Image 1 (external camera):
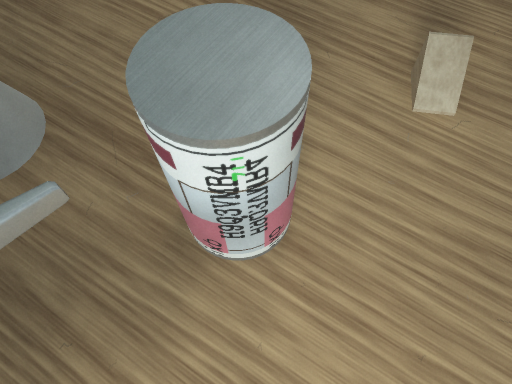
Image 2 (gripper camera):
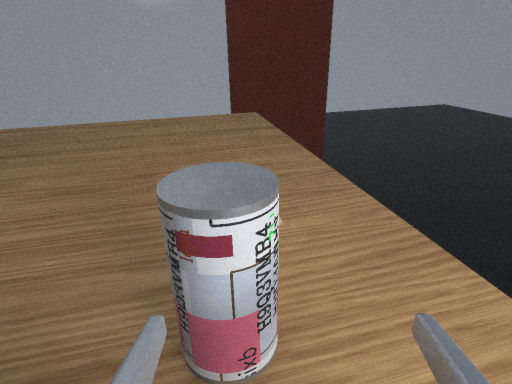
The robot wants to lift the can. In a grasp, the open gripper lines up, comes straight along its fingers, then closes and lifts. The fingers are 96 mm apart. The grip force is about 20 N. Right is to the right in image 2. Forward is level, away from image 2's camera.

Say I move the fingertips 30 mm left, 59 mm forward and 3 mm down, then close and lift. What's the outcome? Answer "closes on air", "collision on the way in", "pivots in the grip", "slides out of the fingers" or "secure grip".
secure grip

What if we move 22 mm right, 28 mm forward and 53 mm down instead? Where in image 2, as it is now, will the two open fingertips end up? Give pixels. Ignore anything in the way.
[232, 354] and [411, 353]
